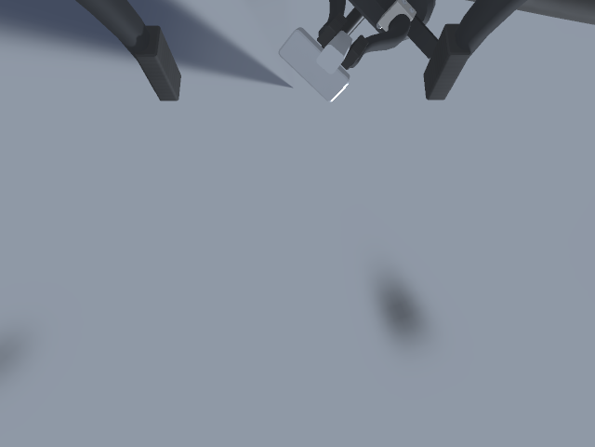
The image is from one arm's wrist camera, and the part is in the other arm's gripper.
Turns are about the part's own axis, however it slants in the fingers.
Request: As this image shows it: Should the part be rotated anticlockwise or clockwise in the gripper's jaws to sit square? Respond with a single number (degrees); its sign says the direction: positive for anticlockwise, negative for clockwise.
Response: -4
